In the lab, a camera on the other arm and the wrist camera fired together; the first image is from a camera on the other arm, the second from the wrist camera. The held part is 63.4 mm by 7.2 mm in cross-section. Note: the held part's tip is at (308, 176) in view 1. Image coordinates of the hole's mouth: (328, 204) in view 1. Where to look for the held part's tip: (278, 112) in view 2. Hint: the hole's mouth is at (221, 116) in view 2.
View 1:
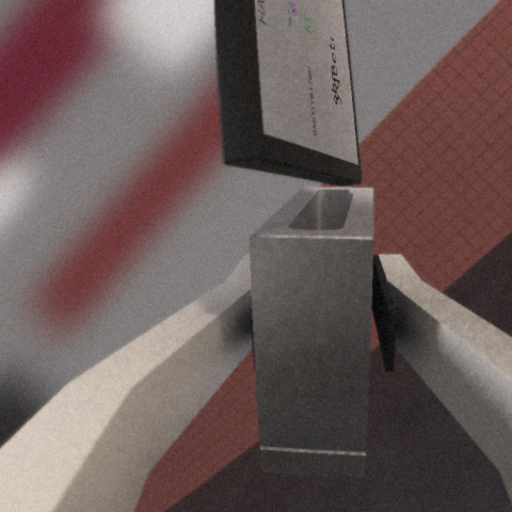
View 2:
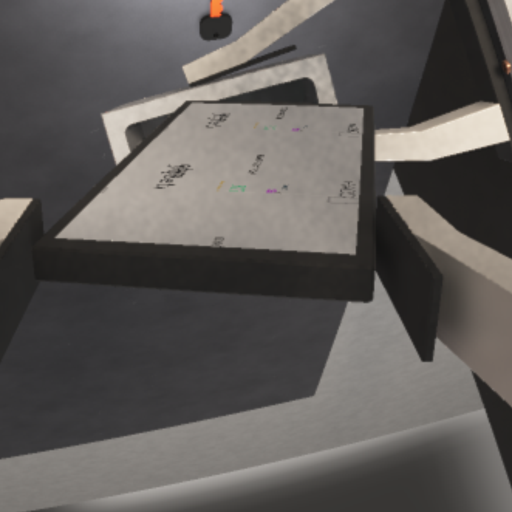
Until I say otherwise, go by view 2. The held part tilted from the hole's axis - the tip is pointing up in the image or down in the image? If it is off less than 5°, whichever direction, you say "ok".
up

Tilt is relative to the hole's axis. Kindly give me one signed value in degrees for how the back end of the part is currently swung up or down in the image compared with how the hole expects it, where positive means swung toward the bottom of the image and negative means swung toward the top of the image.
+9°
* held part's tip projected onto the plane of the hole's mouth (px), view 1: (308, 216)
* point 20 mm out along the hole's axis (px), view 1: (328, 128)

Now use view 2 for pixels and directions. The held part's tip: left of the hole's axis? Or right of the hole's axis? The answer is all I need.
right

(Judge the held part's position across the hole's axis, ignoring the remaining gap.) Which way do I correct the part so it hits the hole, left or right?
left
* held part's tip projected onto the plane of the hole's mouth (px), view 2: (276, 110)

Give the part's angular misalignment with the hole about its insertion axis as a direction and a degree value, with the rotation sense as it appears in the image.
clockwise 15 deg
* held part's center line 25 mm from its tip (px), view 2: (269, 130)

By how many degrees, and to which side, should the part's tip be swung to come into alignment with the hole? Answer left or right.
10 degrees, left
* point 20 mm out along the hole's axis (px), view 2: (220, 121)
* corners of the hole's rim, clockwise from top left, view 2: (122, 126), (312, 75), (320, 107), (131, 158)
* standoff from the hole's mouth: 9 mm

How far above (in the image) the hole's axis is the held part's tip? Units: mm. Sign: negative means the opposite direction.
+2

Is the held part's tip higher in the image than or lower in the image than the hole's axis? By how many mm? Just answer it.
2 mm higher

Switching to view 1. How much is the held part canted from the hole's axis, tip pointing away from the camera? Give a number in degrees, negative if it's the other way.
-12
